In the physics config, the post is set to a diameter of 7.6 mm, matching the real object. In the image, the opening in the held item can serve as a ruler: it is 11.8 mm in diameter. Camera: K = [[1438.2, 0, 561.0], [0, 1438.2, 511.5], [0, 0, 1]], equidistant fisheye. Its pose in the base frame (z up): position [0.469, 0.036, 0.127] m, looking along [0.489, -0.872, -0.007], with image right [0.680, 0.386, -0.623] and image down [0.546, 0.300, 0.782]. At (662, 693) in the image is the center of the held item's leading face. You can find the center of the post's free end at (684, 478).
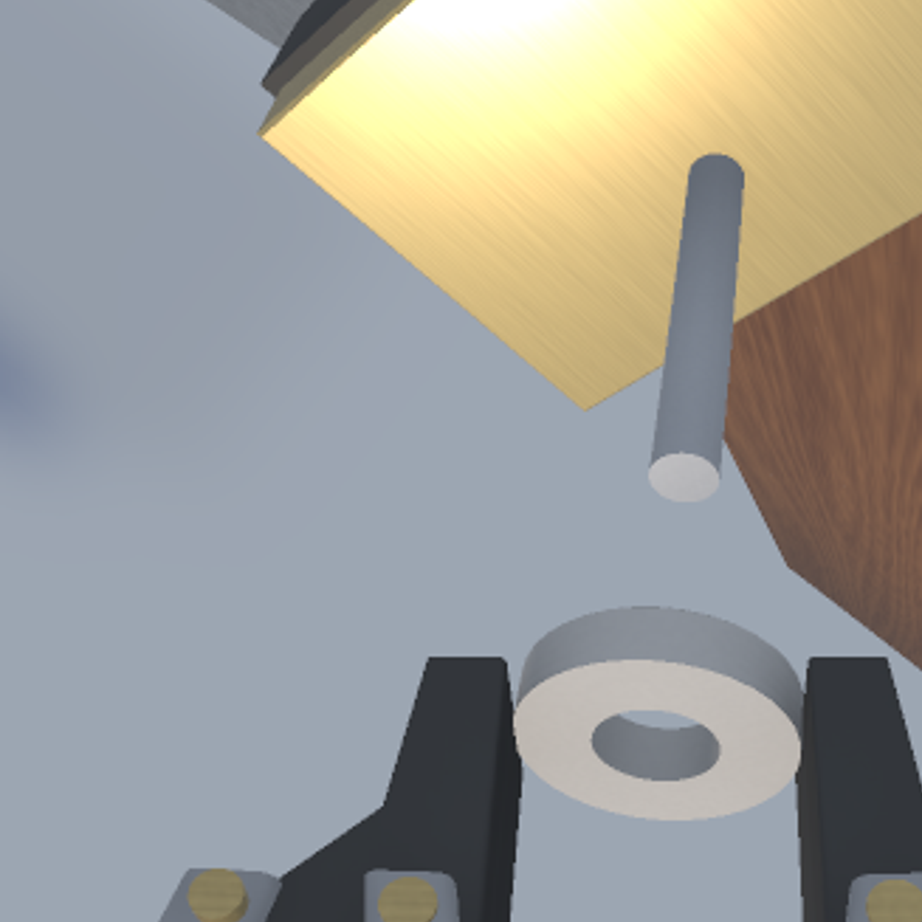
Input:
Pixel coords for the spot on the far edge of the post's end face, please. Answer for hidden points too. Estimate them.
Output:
(681, 502)
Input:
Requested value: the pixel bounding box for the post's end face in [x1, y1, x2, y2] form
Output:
[648, 453, 719, 502]
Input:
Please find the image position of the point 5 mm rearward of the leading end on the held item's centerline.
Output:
(656, 737)
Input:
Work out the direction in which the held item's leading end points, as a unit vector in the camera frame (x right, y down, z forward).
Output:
[0.14, -0.74, 0.66]
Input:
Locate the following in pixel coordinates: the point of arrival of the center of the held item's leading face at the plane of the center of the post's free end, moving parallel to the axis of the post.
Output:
(687, 474)
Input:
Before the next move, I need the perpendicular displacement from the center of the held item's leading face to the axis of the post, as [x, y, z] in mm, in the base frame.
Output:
[0.3, -0.4, 0.5]
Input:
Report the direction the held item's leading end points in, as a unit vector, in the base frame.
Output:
[0.02, -0.75, -0.67]
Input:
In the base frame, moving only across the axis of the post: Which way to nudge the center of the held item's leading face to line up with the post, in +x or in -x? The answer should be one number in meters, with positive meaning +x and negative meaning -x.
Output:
+0.0003
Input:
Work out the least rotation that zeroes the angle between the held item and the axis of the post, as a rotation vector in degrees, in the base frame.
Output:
[0, 0, 0]
